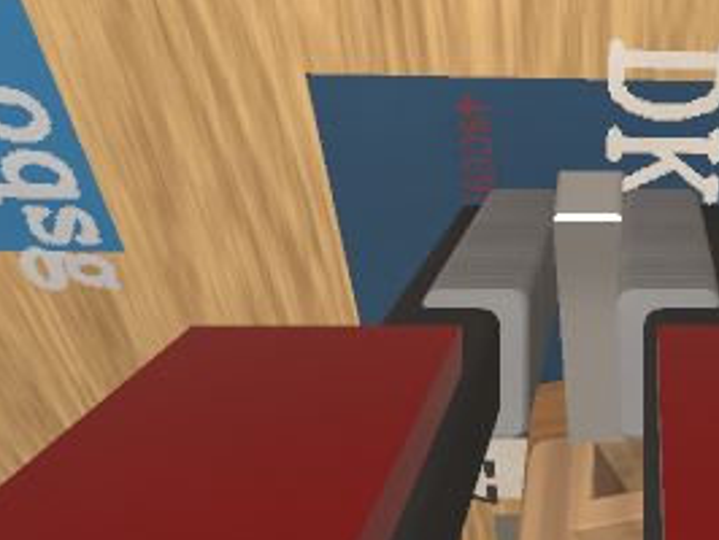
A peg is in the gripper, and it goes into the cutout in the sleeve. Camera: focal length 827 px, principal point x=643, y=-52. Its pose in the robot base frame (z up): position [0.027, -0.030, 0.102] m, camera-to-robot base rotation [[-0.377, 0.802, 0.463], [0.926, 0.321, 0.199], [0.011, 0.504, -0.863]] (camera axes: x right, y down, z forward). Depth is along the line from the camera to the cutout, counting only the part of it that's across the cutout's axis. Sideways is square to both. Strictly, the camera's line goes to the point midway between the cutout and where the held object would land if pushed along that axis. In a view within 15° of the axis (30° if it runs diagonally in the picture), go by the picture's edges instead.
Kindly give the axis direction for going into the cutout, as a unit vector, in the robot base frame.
[0.76, 0.65, 0.00]
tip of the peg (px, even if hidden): x=598, y=417
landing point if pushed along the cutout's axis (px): x=625, y=460
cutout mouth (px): x=619, y=462
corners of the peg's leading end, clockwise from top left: x=576, y=394, x=622, y=394, x=621, y=441, x=573, y=441
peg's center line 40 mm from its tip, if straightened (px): x=483, y=235

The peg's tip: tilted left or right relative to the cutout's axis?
left
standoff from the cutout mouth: 12 mm

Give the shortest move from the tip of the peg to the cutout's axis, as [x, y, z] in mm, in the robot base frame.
[0.7, -0.8, 0.1]

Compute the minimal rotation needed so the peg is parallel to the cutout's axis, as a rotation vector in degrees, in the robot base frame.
[-1, 1, 18]
